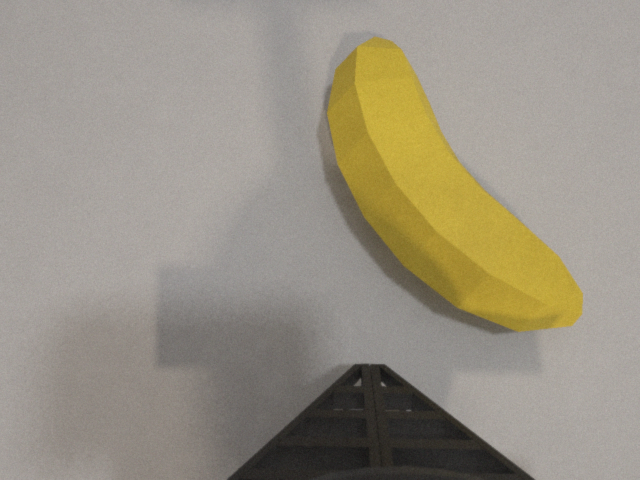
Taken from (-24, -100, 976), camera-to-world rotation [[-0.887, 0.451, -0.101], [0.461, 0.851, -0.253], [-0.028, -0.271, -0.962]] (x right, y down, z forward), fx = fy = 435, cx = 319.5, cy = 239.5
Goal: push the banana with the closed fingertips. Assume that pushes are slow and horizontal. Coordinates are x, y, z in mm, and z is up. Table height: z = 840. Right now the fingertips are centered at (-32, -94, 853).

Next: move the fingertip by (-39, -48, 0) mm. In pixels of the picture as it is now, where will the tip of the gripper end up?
(405, 164)

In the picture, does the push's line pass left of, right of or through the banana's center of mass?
Left of it

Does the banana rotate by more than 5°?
Yes

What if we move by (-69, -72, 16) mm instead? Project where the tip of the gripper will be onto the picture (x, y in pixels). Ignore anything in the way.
(459, 29)
